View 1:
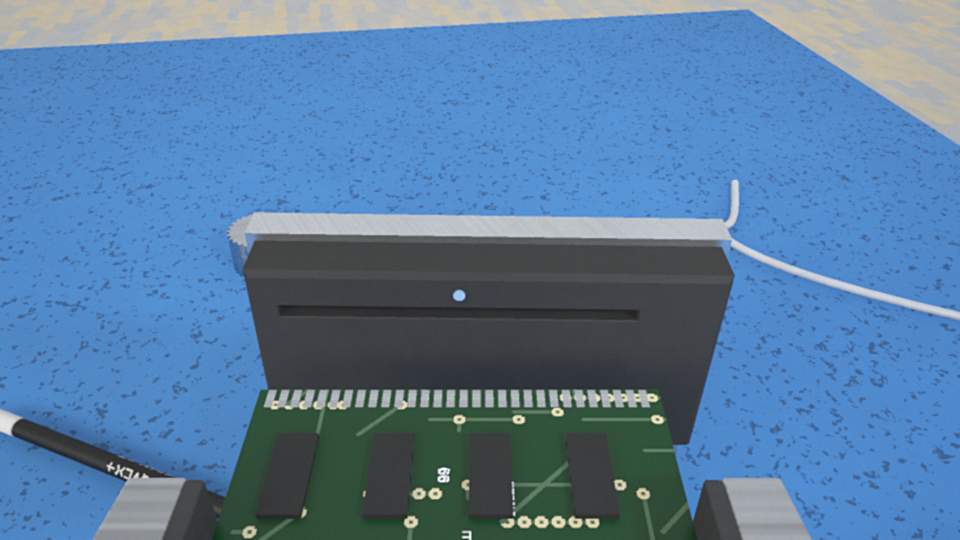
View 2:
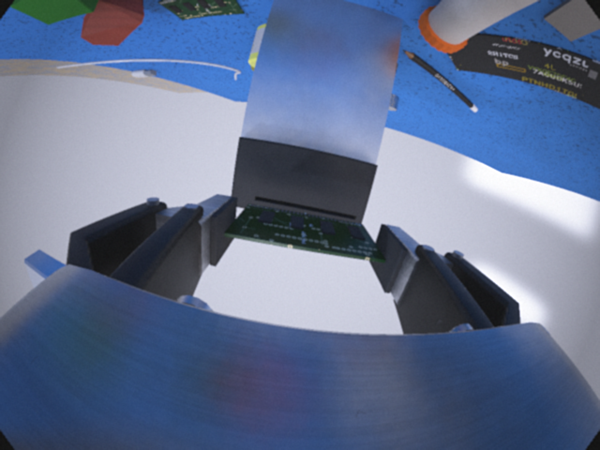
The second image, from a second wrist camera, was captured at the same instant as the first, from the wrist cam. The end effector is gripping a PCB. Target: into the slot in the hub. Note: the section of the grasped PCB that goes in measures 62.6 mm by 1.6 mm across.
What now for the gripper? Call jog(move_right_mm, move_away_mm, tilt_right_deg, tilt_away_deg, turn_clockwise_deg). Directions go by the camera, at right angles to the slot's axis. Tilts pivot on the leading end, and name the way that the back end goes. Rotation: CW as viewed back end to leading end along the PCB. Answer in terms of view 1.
jog(-0.4, -1.2, 0, 0, 1)
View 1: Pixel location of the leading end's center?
(459, 392)
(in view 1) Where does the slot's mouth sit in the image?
(459, 313)
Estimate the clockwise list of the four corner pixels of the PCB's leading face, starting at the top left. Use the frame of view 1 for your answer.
(267, 388), (651, 388), (649, 395), (269, 395)
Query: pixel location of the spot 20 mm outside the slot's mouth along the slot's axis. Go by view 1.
(456, 396)
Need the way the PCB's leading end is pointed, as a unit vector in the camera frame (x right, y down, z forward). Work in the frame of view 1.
[0.00, -0.60, 0.80]
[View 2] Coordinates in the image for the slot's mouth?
(306, 207)
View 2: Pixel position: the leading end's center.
(306, 215)
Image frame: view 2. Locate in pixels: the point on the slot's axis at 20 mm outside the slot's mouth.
(306, 218)
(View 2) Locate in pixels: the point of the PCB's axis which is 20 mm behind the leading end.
(306, 229)
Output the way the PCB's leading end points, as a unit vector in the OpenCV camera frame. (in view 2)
[0.01, -0.35, 0.93]
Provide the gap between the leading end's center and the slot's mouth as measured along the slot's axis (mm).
17.8 mm
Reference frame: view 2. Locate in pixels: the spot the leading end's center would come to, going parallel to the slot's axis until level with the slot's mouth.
(306, 205)
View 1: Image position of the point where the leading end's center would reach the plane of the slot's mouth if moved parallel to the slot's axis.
(461, 319)
